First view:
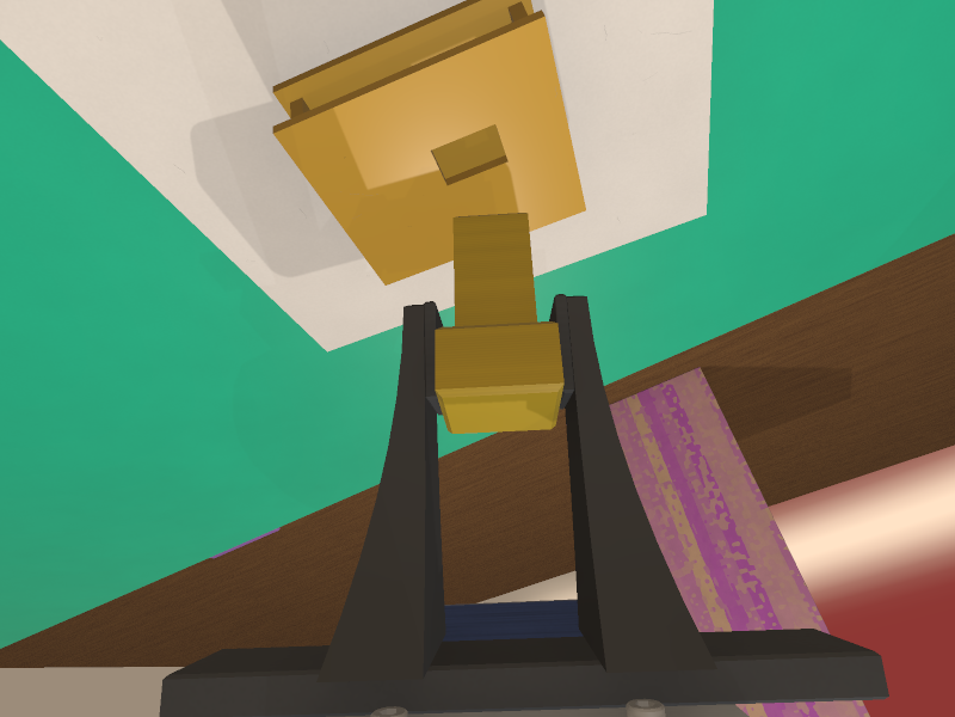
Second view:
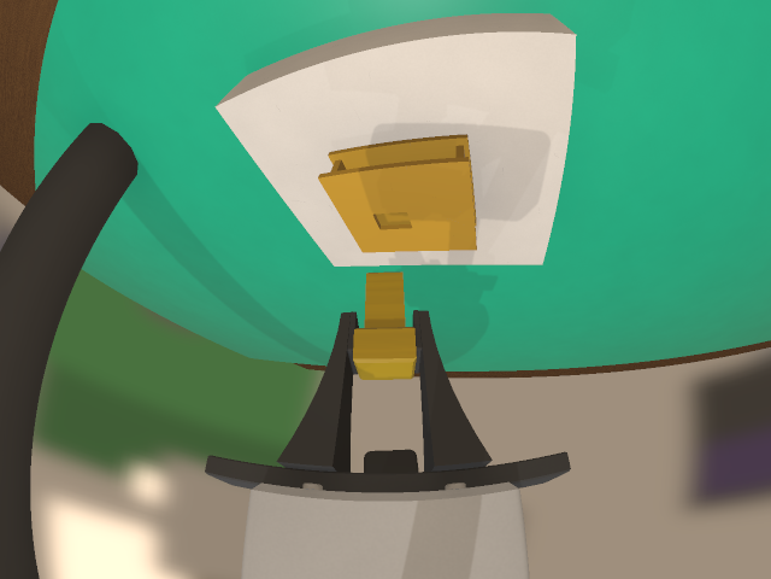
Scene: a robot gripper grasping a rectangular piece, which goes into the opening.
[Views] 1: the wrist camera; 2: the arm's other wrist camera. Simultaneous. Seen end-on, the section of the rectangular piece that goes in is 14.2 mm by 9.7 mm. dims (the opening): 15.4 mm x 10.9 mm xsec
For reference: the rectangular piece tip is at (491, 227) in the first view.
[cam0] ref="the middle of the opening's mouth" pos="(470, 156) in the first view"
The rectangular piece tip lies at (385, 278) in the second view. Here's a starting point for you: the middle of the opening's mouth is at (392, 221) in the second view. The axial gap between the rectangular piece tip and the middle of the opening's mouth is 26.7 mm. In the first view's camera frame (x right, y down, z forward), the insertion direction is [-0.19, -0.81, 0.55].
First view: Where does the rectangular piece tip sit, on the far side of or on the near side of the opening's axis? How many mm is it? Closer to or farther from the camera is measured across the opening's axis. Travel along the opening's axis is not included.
3.5 mm to the near side

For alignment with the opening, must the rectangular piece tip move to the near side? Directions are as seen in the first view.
no

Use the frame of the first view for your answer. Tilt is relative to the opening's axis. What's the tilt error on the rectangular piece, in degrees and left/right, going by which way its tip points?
10.8° right

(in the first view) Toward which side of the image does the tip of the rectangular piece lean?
Right
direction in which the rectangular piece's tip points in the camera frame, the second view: [-0.01, -0.83, 0.56]
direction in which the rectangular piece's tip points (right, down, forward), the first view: [-0.03, -0.90, 0.44]
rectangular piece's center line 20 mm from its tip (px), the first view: (495, 315)
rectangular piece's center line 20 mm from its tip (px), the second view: (385, 322)
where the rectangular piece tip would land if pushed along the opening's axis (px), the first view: (466, 144)

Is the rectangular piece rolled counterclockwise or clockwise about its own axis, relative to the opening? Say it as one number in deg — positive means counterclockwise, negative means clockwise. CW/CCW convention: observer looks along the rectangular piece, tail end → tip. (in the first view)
-13.8

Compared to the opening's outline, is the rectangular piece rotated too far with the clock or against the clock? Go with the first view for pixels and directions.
with
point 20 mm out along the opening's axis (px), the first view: (488, 216)

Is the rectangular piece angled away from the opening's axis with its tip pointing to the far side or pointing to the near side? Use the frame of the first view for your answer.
near side

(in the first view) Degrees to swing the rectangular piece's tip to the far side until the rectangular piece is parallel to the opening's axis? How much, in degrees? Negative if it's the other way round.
+5.8
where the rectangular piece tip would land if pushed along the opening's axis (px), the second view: (394, 226)
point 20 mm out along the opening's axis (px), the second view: (385, 259)
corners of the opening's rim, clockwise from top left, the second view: (372, 214), (407, 212), (412, 228), (380, 229)

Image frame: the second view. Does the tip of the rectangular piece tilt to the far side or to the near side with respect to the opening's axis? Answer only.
far side

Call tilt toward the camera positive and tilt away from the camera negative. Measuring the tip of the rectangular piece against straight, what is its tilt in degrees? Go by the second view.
-8.7°

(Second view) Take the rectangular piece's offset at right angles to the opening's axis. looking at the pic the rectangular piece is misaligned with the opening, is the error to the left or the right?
to the right

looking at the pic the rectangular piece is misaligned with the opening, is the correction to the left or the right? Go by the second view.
to the left
